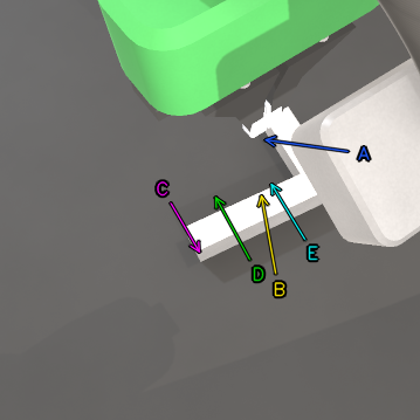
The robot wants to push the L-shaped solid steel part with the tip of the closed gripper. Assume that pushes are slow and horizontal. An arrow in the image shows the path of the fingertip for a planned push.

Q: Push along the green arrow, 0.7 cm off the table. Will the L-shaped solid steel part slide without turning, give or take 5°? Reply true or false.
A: false
